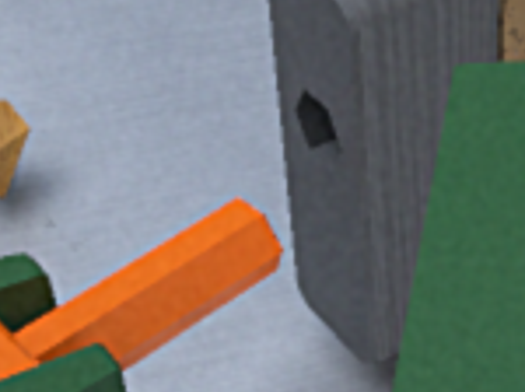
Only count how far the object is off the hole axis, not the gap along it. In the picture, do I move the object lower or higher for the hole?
Move it higher in the picture.
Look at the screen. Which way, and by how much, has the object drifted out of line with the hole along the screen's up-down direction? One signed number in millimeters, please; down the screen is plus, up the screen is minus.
+10.4 mm
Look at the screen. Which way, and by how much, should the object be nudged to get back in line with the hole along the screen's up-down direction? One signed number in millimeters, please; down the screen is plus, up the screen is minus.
-10.4 mm
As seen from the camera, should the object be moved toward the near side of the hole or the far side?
near
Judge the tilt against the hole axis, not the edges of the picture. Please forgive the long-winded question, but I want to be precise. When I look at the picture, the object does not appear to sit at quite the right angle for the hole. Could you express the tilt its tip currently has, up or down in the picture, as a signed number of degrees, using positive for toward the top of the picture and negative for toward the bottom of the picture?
+8°
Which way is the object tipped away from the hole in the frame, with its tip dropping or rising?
rising
